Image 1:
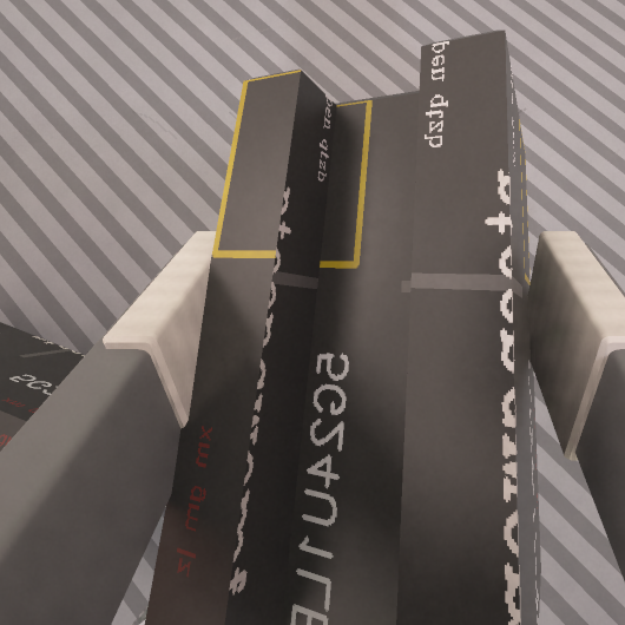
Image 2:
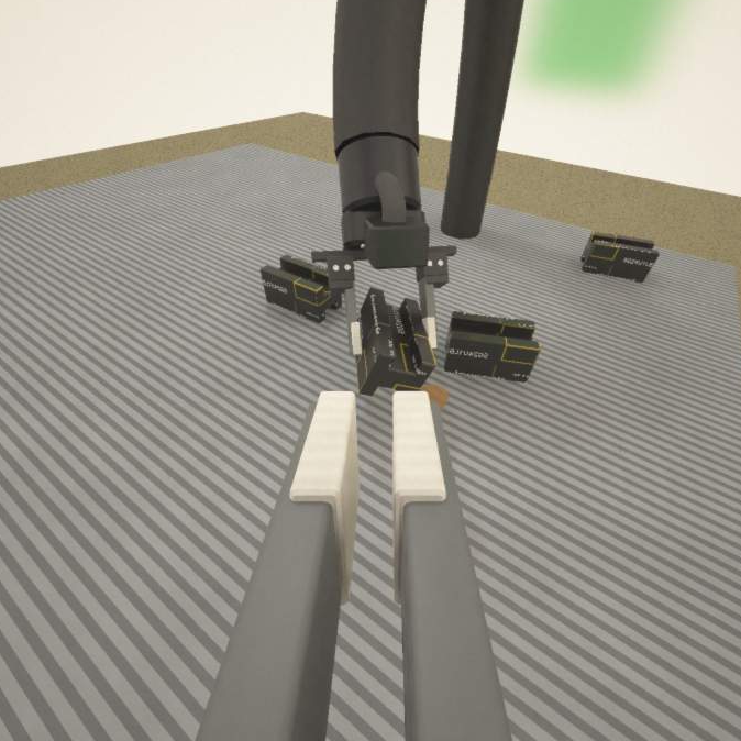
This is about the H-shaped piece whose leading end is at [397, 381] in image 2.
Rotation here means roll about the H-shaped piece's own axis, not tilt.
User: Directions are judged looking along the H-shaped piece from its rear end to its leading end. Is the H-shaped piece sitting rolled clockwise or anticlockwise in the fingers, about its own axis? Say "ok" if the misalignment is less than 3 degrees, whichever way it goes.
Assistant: Anticlockwise
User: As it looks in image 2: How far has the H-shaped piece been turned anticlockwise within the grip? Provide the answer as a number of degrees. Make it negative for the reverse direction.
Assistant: -20
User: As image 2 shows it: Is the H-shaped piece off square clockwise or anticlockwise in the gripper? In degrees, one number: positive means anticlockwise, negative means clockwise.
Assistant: -20
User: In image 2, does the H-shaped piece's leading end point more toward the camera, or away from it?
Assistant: Toward
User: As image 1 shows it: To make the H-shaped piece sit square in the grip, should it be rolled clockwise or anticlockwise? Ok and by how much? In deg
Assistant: Clockwise, 20 degrees
